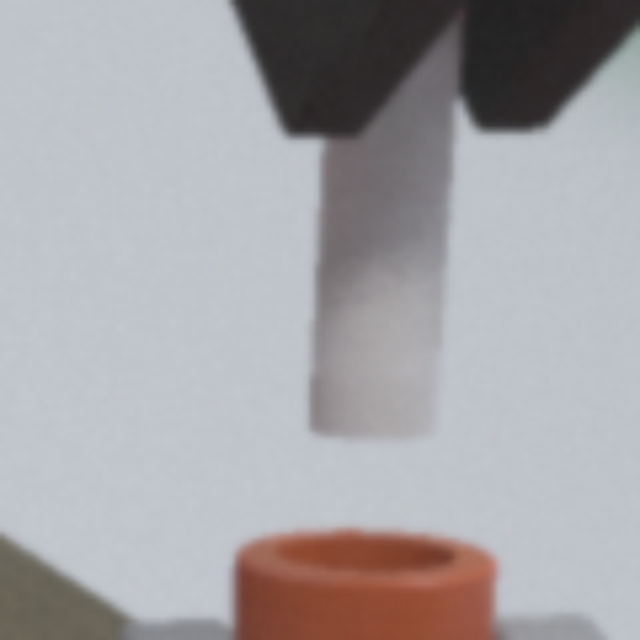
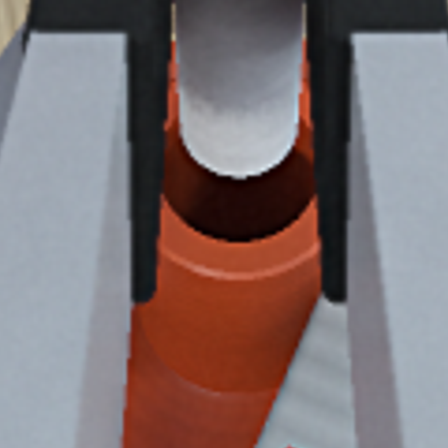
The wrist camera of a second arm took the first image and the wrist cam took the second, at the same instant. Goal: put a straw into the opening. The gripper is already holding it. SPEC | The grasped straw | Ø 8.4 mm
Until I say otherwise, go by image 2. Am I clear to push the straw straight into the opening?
Yes. It's lined up and straight, so push it straight in.
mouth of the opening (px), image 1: (364, 553)
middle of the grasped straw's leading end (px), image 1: (371, 430)
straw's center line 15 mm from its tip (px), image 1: (384, 200)
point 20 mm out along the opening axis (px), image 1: (381, 254)
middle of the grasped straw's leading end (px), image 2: (238, 121)
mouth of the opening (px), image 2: (238, 165)
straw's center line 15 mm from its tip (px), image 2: (238, 32)
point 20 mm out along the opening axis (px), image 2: (238, 54)
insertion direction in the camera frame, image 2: [0.00, 0.47, 0.88]
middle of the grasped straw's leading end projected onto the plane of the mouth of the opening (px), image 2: (238, 165)
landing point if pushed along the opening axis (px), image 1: (364, 553)
